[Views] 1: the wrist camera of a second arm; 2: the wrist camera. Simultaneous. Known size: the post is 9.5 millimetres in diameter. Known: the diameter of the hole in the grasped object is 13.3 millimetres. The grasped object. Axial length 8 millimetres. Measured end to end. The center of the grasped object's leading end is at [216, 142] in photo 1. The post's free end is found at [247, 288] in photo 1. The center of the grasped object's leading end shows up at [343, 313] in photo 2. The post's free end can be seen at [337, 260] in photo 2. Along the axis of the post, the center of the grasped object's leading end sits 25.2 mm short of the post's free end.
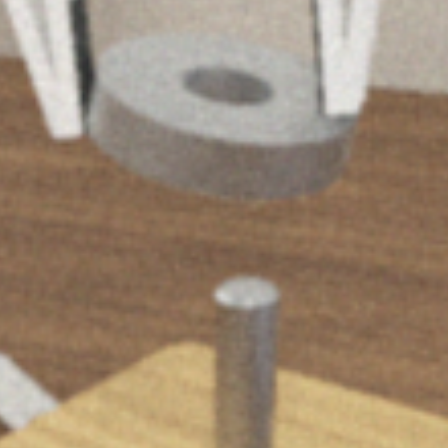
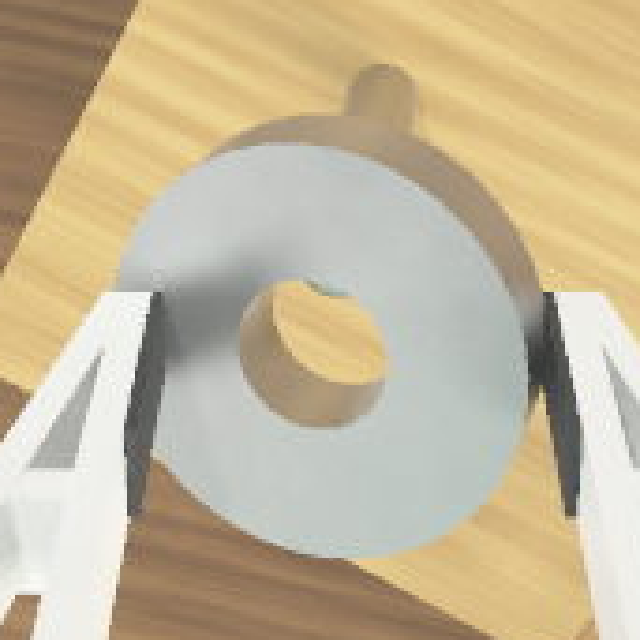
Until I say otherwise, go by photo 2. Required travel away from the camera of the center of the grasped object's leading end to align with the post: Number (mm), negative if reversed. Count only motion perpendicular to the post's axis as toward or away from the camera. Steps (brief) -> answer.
Photo 2: leading end at [343, 313], post at [337, 260]
Photo 1: leading end at [216, 142], post at [247, 288]
Let g be the gap along the axis, d the offset away from photo 2's camera, and s the offset to the right in photo 2
s ≈ 1.9 mm
In photo 2 it looks 4.2 mm out along the axis: 0.46 g + 0.89 d - 0.01 s = 4.2
In photo 1 it looks 20.5 mm out along the axis: 0.92 g + 0.36 d + 0.14 s = 20.5
Solving: g = 25.2 mm, d = -8.3 mm
So: 8.3
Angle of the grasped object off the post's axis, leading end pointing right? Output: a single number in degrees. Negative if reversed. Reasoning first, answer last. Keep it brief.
Leading end at [343, 313]
10 mm back along its center line: [305, 363]
If it were straight, that would be at [327, 371]
The difference has a component of 24.3 px left
At about 12.14 px/mm, that's 24.3 / 12.14 = 2.0 mm
Its back end leans asin(2.0 / 10) = 12° that way, so its leading end points right
So: 12
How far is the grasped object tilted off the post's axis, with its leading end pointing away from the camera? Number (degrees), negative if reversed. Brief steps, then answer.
Leading end at [343, 313]
10 mm back along its center line: [305, 363]
If it were straight, that would be at [327, 371]
The difference has a component of 0.5 px toward the camera
At about 10.79 px/mm, that's 0.5 / 10.79 = 0.0 mm
Its back end leans asin(0.0 / 10) = 0° that way
So: 0
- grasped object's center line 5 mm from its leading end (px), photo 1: [223, 109]
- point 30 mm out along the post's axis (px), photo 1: [251, 93]
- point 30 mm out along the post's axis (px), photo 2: [293, 415]
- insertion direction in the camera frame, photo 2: [0.12, -0.25, 0.96]
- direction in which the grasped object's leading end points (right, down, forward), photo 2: [0.31, -0.18, 0.93]
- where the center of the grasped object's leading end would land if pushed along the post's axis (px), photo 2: [373, 196]
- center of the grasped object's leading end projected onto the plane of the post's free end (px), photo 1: [214, 307]
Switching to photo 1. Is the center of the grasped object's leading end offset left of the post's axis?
yes
